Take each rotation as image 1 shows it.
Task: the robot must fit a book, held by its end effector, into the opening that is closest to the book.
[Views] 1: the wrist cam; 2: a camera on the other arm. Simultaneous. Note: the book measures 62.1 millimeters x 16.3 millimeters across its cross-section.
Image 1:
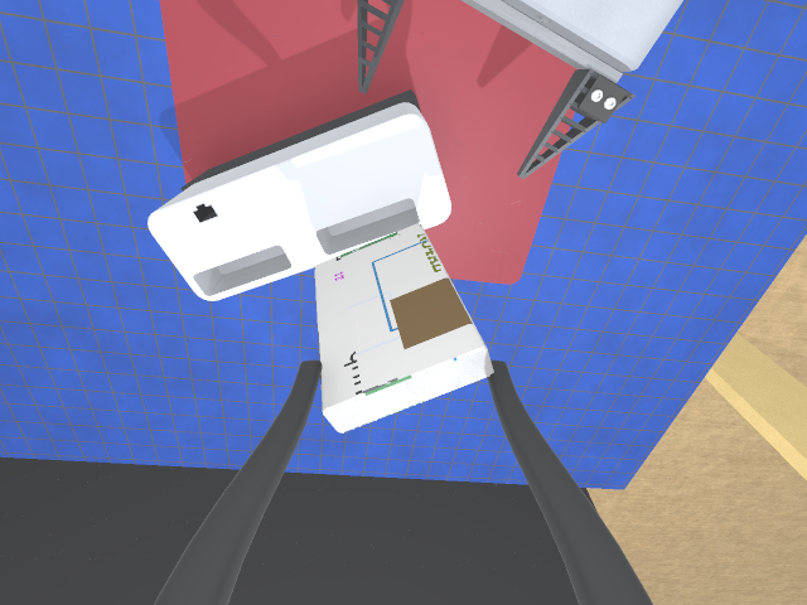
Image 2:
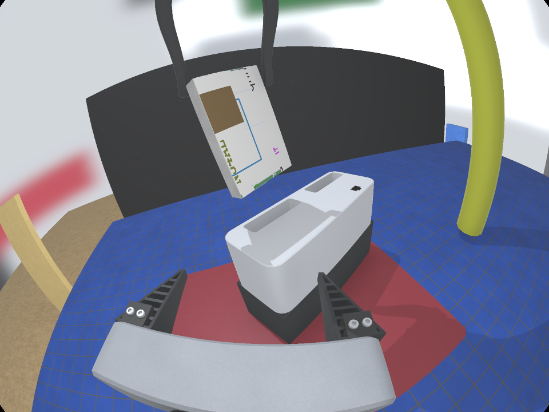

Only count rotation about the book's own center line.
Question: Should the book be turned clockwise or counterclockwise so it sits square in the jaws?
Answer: clockwise
